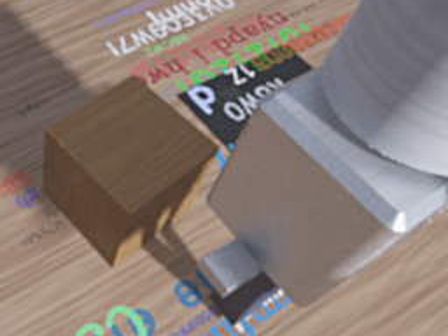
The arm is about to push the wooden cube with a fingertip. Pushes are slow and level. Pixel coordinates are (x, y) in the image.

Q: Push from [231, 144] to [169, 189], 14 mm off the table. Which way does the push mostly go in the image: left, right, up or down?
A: left

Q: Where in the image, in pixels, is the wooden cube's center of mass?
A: [123, 171]

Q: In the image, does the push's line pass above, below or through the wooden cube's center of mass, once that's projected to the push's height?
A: Below it

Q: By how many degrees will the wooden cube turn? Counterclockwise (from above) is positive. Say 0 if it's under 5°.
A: -16
